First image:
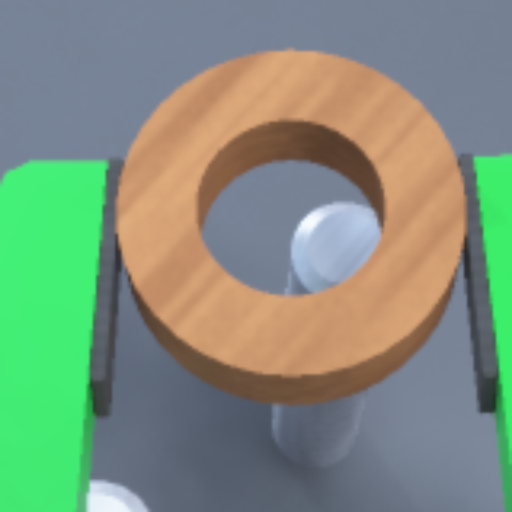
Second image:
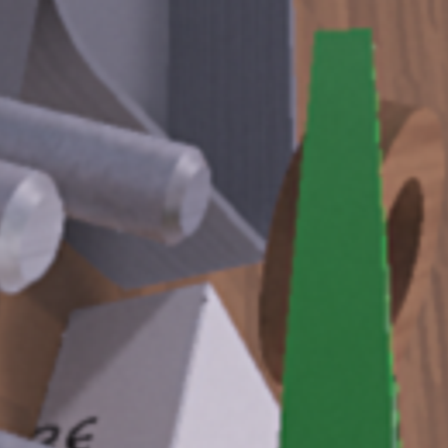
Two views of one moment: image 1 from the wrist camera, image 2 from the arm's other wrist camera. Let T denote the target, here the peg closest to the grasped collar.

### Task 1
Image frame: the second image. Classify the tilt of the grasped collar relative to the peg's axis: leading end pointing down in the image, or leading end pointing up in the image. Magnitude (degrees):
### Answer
down, 2°

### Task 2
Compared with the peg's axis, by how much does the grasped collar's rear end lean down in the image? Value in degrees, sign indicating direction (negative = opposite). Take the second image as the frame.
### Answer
-2

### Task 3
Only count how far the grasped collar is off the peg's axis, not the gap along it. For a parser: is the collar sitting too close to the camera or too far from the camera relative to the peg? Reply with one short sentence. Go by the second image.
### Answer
It is too close to the camera.

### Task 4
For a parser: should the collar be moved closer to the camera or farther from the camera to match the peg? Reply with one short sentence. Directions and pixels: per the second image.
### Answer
It should be moved farther from the camera.

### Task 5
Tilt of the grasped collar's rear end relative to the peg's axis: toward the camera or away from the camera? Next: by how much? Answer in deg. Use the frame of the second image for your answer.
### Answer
toward, 2°

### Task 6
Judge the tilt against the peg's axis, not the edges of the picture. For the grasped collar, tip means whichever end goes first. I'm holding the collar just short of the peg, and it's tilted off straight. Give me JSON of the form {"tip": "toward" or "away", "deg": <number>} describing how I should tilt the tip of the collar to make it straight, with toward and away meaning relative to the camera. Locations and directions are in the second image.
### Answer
{"tip": "toward", "deg": 2}
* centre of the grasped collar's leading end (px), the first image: (291, 243)
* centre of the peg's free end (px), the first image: (346, 247)
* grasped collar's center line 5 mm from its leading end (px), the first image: (290, 215)
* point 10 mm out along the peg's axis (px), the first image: (356, 196)
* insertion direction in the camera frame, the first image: [-0.01, 0.47, 0.88]
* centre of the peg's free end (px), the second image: (196, 199)
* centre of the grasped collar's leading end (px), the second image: (315, 237)
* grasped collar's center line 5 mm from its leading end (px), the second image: (377, 252)
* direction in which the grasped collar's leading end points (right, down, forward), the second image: [-0.93, -0.18, 0.32]
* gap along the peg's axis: 12.4 mm
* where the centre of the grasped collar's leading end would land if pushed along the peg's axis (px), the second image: (168, 198)
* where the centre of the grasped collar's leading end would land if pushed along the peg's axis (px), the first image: (284, 304)
